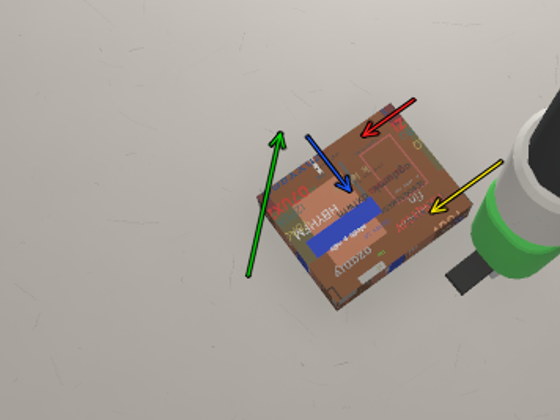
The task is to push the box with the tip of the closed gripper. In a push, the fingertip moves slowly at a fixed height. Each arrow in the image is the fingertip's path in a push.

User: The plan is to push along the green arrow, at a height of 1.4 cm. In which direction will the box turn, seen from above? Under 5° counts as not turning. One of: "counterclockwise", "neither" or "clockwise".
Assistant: clockwise
